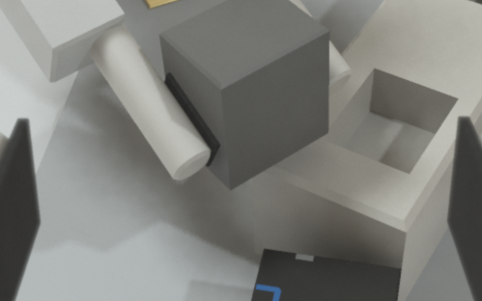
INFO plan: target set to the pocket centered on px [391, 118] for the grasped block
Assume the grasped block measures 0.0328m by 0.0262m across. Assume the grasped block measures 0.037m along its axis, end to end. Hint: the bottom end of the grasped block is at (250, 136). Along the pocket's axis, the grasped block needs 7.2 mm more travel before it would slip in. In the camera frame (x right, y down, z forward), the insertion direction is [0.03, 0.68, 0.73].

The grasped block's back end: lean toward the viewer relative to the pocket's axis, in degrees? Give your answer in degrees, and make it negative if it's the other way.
-1
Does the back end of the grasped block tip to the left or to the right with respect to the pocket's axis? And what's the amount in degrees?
1 degree left
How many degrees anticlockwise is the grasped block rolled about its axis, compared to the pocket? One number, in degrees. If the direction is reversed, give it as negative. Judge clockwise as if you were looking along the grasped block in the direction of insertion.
-22
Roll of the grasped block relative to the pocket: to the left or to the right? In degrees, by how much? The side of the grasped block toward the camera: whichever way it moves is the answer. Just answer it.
22 degrees left
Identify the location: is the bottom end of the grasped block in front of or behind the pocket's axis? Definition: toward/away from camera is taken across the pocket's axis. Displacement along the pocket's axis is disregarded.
In front
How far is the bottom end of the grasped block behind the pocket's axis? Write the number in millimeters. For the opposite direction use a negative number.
-15.7
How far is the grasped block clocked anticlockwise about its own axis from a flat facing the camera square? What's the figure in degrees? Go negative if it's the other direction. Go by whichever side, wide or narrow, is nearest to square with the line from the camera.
34
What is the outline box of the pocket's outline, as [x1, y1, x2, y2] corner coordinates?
[321, 67, 458, 174]
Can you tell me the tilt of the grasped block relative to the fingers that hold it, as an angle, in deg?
64
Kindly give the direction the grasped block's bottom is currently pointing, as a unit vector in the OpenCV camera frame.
[0.06, 0.69, 0.73]
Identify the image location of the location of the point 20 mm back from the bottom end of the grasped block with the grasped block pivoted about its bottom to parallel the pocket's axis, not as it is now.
(248, 82)
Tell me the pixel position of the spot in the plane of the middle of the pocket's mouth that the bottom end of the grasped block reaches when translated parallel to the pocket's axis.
(251, 154)
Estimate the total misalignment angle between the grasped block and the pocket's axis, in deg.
1
